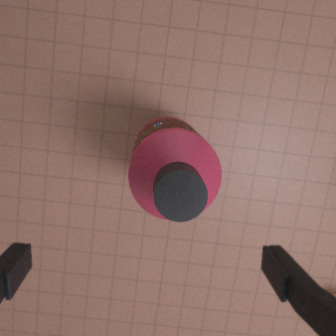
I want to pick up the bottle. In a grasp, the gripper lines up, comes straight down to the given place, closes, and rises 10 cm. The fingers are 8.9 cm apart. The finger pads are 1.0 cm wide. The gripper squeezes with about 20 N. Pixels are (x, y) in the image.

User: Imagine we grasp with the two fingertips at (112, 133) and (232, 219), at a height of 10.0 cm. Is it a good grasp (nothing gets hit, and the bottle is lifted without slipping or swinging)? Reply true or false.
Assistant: true
